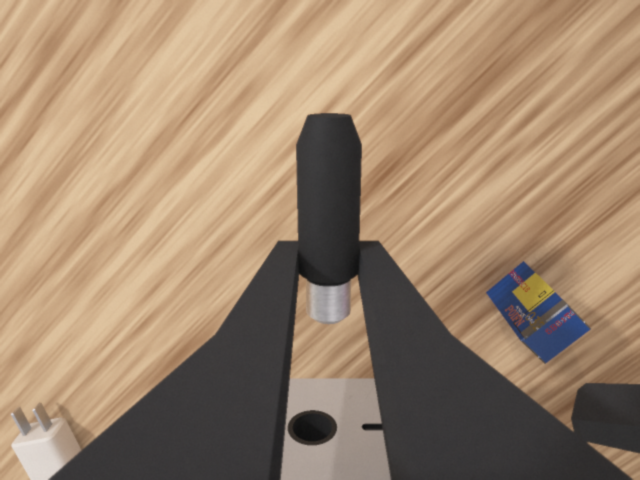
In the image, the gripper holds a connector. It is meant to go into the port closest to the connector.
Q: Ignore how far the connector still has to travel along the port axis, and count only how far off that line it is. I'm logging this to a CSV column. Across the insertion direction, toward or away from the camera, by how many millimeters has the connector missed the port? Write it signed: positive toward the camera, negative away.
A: 4.6

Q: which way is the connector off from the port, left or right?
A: right

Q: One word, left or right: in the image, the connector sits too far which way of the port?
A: right
